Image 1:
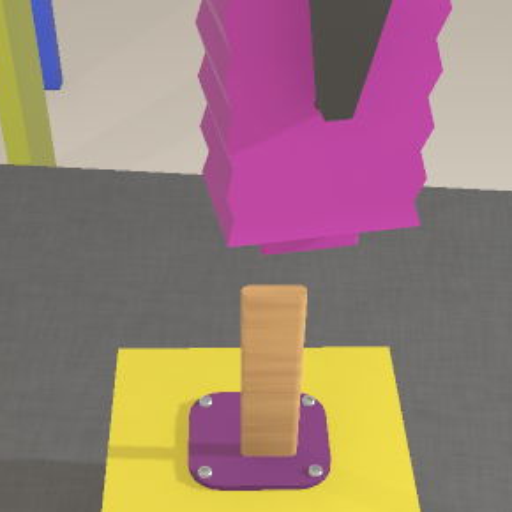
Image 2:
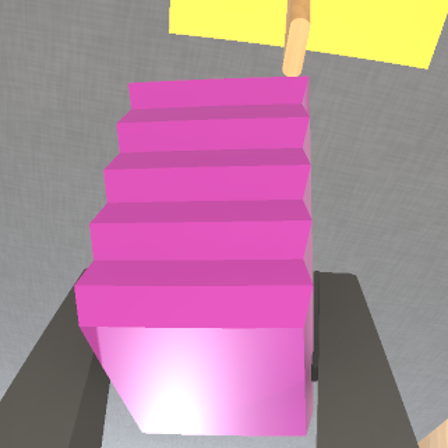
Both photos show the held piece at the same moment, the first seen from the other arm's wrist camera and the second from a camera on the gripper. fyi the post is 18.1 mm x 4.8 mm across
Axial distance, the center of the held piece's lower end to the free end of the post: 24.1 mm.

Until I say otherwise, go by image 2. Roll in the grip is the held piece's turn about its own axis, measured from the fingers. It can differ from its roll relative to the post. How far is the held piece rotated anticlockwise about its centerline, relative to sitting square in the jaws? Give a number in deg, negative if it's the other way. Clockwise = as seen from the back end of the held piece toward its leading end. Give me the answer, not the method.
1

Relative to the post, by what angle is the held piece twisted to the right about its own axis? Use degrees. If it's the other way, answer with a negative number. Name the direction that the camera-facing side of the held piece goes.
-10

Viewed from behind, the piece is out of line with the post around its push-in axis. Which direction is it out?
Counterclockwise

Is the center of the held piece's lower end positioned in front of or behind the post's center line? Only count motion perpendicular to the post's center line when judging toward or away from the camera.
behind

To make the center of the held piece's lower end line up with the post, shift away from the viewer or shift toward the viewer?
toward

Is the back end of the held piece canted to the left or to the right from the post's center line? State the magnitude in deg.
right, 2 degrees

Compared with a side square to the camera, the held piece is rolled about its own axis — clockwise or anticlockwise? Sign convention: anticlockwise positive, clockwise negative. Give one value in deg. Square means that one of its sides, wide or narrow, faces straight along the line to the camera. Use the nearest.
10

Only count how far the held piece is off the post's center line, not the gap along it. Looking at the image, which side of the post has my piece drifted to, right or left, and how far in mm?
Left, 12.9 mm

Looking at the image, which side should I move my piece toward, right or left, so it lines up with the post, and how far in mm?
Right, 12.9 mm
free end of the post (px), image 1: (274, 290)
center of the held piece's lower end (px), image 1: (304, 239)
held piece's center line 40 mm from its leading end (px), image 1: (312, 71)
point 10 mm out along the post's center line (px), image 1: (275, 258)
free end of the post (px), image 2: (296, 48)
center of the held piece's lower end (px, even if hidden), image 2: (232, 127)
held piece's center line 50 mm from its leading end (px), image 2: (213, 324)
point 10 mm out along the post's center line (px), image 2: (294, 73)
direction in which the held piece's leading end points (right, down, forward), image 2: [0.02, -0.77, 0.63]
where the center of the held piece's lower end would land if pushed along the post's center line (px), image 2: (241, 61)
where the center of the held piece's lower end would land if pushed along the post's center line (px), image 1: (299, 319)

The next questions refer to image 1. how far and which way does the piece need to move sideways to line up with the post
7.2 mm left
